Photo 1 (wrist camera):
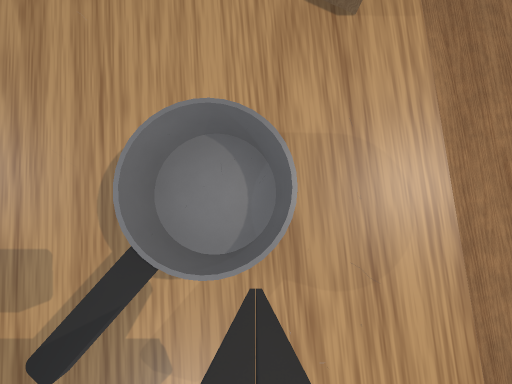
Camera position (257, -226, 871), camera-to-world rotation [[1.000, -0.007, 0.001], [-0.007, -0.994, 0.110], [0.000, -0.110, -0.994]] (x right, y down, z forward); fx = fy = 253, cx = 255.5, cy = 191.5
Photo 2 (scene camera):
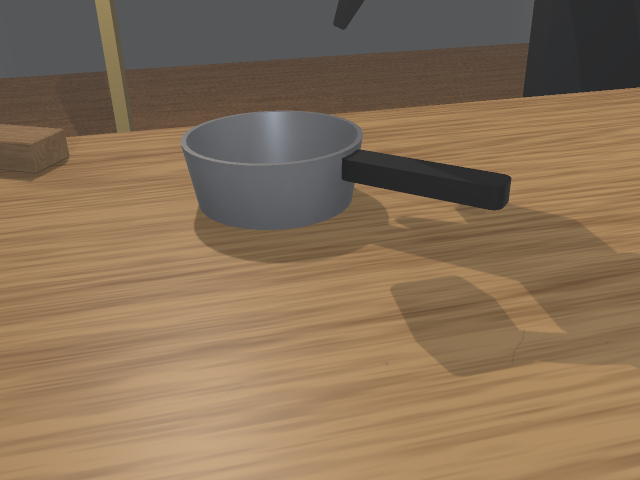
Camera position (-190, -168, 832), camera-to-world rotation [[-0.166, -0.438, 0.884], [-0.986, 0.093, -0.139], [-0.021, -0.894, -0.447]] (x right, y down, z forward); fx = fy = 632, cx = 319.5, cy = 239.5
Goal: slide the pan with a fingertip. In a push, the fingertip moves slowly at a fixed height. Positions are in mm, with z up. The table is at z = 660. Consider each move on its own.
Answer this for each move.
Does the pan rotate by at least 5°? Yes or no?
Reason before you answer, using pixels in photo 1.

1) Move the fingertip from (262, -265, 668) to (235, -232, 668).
Center of mass: (205, 198)
Path: (262, 270) to (228, 228)
Looking along the push, its line passes 2 mm left of the center of mass.
That leaves almost no lever to turn it.
Answer: No

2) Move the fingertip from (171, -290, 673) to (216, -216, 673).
Center of mass: (205, 198)
Path: (140, 307) to (202, 207)
Looking along the push, its line passes 1 mm right of the center of mass.
That leaves almost no lever to turn it.
Answer: No

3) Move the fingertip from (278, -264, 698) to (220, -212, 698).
Center of mass: (205, 198)
Path: (288, 277) to (201, 200)
Looking along the push, its line passes 2 mm left of the center of mass.
That leaves almost no lever to turn it.
Answer: No

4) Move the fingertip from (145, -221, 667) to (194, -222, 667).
Center of mass: (205, 198)
Path: (116, 214) to (177, 215)
Looking along the push, its line passes 14 mm right of the center of mass.
Pushing on the right turns it counterclockwise.
Answer: Yes

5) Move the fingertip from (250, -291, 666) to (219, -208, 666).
Center of mass: (205, 198)
Path: (246, 304) to (208, 198)
The line of the push goes through the center of mass.
That leaves almost no lever to turn it.
Answer: No

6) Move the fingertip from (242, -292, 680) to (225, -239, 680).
Center of mass: (205, 198)
Path: (236, 312) to (213, 237)
Looking along the push, its line passes 3 mm left of the center of mass.
That leaves almost no lever to turn it.
Answer: No
